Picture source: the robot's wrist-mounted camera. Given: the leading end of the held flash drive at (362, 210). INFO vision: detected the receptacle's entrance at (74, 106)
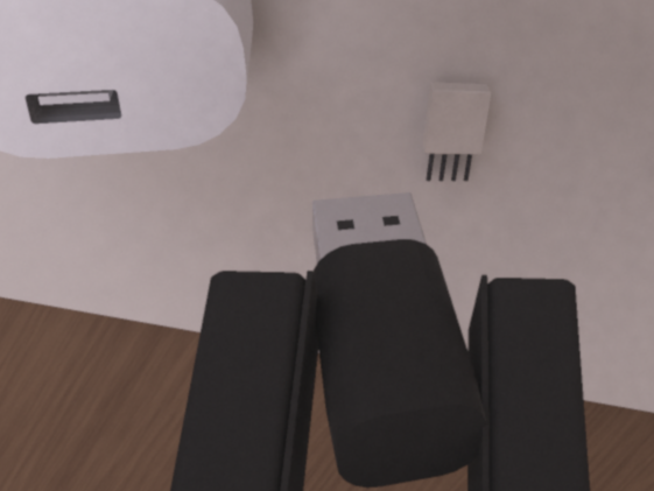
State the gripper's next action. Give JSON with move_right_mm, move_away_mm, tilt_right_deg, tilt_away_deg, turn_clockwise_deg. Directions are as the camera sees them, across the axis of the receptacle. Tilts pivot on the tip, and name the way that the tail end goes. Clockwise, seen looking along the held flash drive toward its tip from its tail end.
{"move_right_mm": -38.5, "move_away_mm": 12.8, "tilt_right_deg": -3, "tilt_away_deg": 2, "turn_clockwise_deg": -3}

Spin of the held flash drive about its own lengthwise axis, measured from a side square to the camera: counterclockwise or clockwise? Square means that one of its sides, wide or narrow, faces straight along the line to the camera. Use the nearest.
clockwise
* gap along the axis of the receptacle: 3.53 cm
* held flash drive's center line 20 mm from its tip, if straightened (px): (373, 327)
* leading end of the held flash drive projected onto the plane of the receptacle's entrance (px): (348, 74)
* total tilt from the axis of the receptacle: 4 degrees
